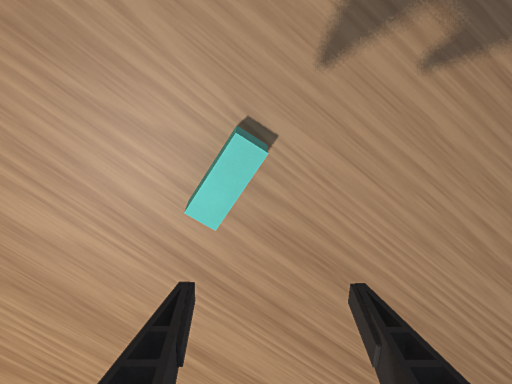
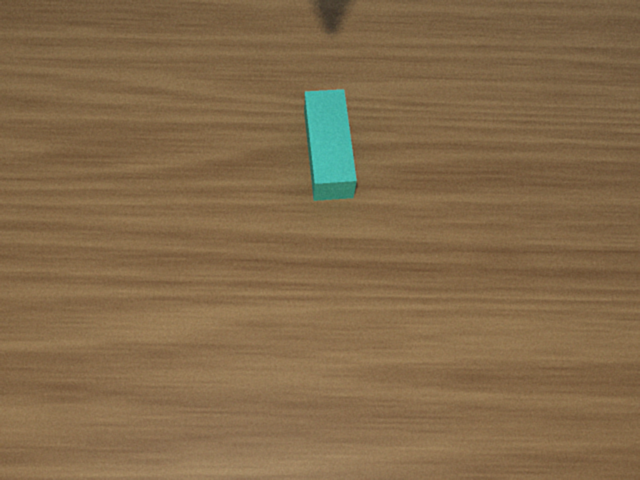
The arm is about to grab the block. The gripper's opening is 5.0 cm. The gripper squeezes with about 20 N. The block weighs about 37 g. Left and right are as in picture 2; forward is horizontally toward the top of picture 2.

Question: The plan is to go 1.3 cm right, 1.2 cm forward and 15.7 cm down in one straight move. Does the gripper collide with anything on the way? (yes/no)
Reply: yes
